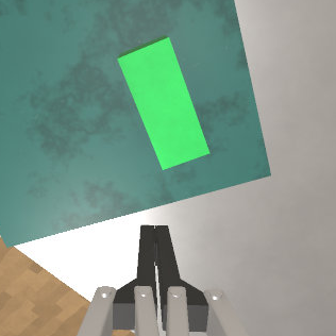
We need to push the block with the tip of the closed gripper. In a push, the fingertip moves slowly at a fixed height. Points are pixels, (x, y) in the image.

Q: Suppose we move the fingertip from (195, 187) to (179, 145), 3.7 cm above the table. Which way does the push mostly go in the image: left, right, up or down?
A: up

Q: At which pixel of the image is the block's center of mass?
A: (163, 102)

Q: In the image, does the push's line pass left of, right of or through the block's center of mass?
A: Through it

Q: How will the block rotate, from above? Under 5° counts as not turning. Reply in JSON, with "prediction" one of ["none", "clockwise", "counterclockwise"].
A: {"prediction": "none"}
